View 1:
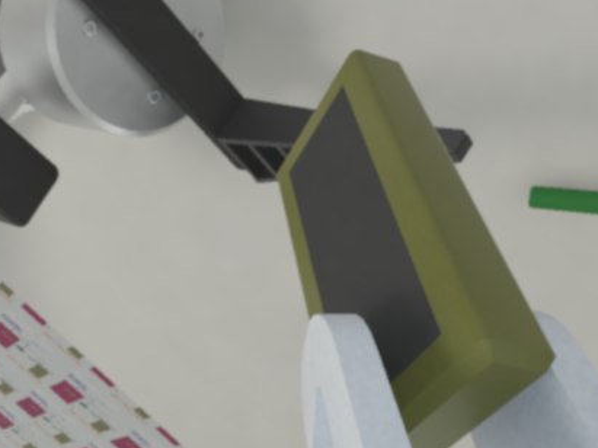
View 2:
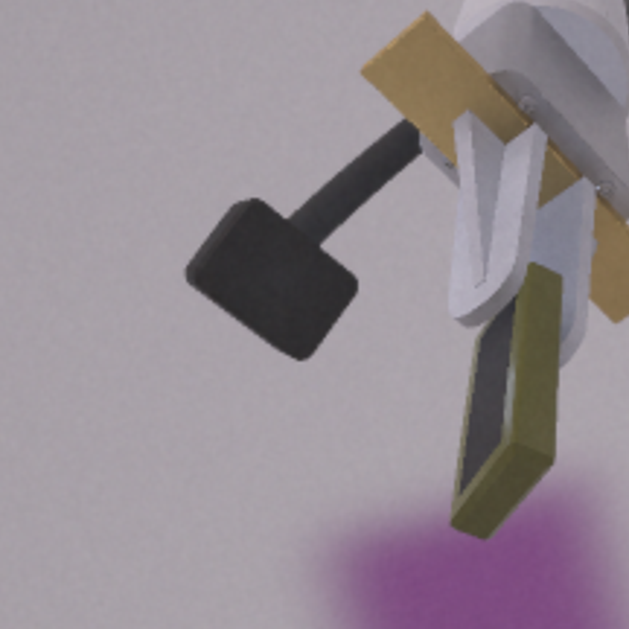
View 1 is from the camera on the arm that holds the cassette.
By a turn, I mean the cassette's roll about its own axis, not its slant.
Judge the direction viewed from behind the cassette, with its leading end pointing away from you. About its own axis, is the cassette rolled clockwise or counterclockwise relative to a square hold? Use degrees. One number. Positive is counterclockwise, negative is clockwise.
-20.0

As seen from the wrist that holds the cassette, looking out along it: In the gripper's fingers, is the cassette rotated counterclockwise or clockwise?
Clockwise

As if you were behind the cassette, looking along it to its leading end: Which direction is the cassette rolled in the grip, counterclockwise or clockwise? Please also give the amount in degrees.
20.0 degrees clockwise

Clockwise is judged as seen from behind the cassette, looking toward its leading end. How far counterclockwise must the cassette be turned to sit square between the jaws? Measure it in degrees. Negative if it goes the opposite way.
20.0
